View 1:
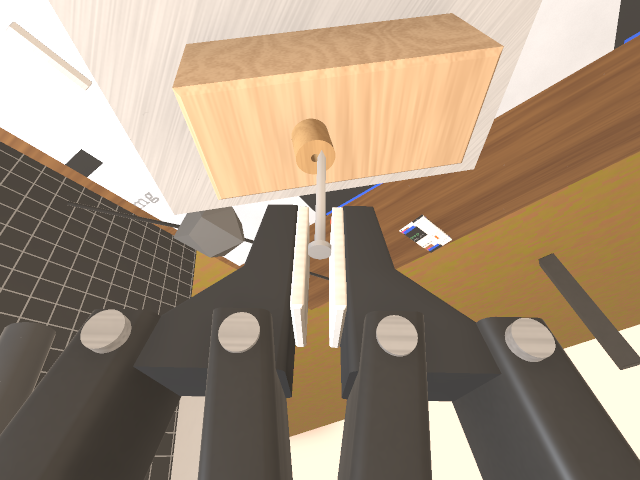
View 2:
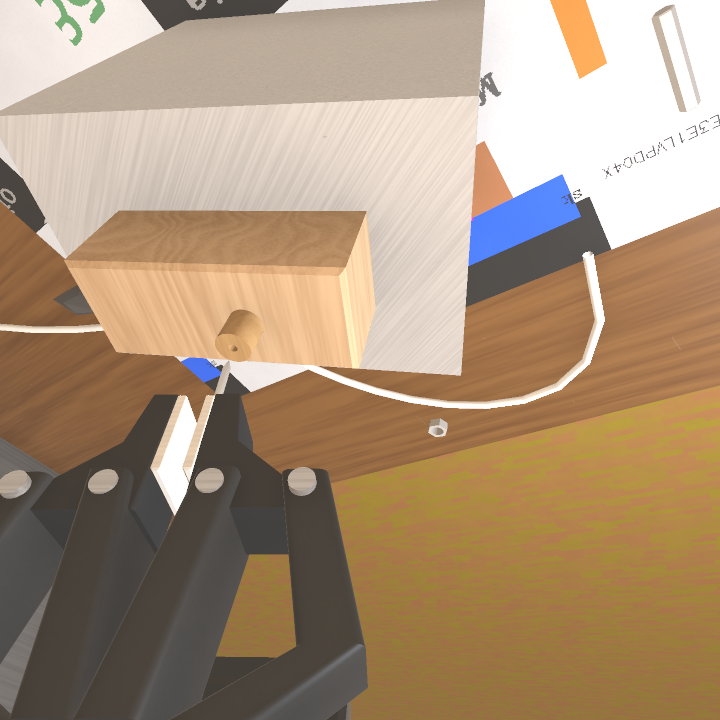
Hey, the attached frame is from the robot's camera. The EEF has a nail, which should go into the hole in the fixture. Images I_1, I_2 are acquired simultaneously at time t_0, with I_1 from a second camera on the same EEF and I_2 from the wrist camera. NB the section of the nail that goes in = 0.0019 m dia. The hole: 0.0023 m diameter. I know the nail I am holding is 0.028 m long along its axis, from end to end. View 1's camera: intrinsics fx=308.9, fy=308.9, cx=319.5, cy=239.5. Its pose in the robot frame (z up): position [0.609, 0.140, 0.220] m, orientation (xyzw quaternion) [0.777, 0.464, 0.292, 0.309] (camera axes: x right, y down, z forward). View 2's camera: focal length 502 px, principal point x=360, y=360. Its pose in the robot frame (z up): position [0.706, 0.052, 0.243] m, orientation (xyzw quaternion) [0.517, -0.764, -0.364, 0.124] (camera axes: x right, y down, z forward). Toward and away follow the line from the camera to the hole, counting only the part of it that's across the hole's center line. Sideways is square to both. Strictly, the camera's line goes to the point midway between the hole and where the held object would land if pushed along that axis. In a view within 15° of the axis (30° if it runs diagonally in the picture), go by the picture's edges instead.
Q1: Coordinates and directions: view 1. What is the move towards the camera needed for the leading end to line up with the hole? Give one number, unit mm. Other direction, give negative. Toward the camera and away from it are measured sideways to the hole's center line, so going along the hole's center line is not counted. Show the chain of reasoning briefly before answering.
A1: View 1: leading end at x=321, y=150, hole at x=315, y=158
View 2: leading end at x=229, y=360, hole at x=233, y=348
Let g be the gap along the axis, d the offset away from view 1's camera, and s the offset to the right in view 1
s ≈ 1.7 mm
In view 1 it looks -1.1 mm out along the axis: 0.58 g + 0.81 d - 0.02 s = -1.1
In view 2 it looks 3.2 mm out along the axis: 0.76 g - 0.46 d + 0.46 s = 3.2
Solving: g = 1.7 mm, d = -2.5 mm
Answer: -2.5
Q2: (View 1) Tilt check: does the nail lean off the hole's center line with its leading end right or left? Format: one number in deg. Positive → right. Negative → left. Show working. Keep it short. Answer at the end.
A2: Leading end at x=321, y=150
20 mm back along its center line: x=320, y=217
If it were straight, that would be at x=340, y=213
The difference has a component of 20.7 px left
At about 5.54 px/mm, that's 20.7 / 5.54 = 3.7 mm
Its rear end leans asin(3.7 / 20) = 11° that way, so its leading end points right
Answer: 11
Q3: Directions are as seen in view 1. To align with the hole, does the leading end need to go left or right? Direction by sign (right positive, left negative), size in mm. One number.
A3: -1.7
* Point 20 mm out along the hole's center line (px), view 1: x=332, y=219
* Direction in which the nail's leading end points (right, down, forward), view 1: [0.02, -0.79, 0.62]
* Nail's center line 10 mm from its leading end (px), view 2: x=220, y=389
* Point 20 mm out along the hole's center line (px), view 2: x=199, y=409
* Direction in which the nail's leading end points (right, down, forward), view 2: [0.01, -0.66, 0.75]
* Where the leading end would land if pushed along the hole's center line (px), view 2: x=231, y=356
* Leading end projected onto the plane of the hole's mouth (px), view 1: x=320, y=146
